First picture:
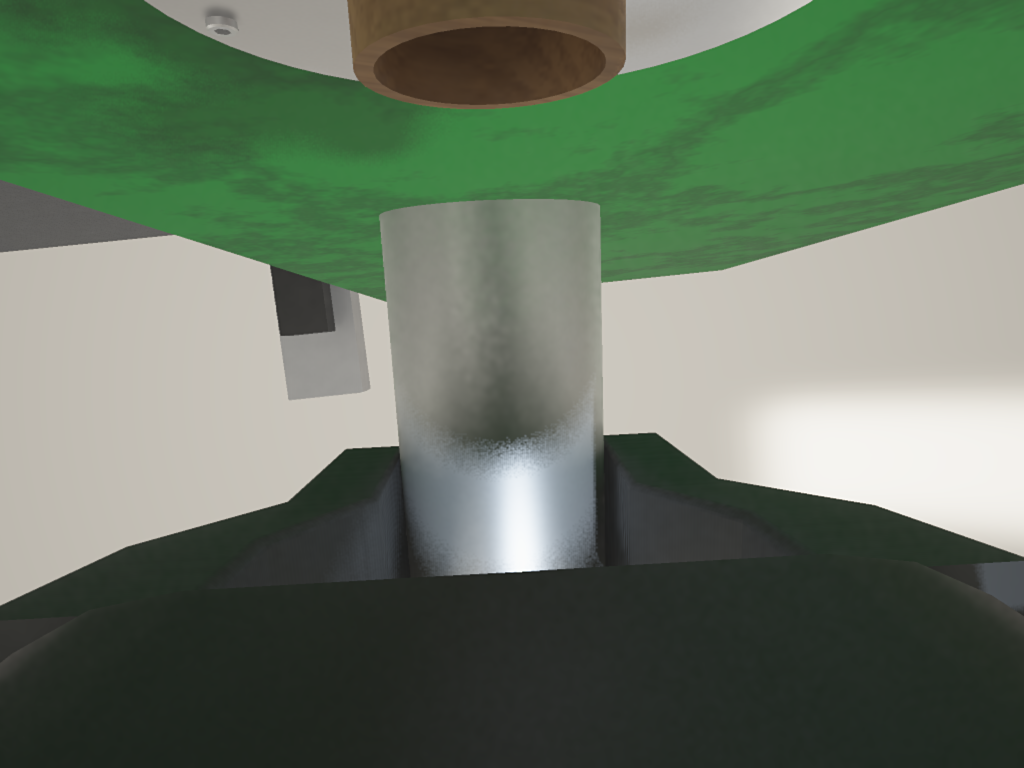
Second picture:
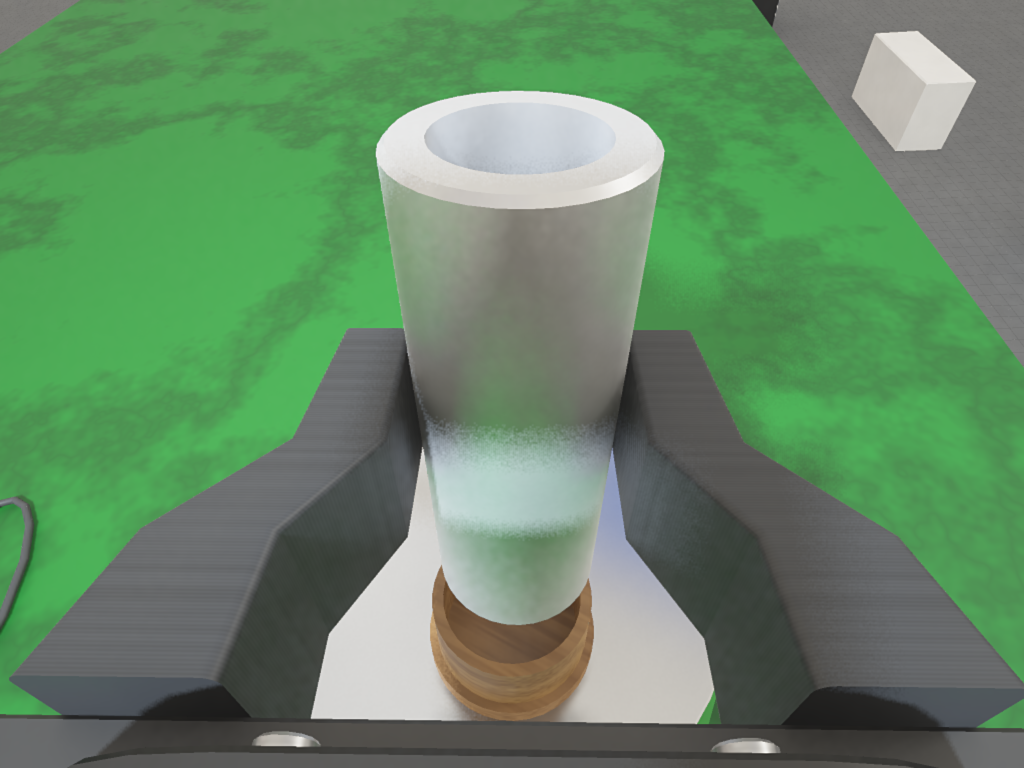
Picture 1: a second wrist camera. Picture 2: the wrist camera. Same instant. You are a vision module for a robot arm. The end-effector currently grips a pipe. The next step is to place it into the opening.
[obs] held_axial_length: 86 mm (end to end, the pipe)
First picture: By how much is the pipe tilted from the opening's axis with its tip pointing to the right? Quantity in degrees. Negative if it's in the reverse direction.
-0.1
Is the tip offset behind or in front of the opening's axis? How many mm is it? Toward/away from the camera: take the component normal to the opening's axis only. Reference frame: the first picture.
0 mm
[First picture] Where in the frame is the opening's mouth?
(490, 73)
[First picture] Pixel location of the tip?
(490, 212)
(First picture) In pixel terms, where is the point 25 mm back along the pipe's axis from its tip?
(498, 380)
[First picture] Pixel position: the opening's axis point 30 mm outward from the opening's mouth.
(500, 289)
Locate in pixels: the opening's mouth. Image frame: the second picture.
(511, 593)
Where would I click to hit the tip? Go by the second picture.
(516, 551)
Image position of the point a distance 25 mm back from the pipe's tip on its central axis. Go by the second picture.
(517, 478)
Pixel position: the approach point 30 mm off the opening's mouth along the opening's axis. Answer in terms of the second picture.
(512, 520)
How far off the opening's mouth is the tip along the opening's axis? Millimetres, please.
19 mm
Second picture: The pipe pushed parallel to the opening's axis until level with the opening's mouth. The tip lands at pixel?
(516, 594)
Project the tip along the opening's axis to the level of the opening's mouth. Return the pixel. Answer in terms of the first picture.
(483, 72)
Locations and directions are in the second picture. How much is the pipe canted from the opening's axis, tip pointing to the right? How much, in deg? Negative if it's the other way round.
0.1
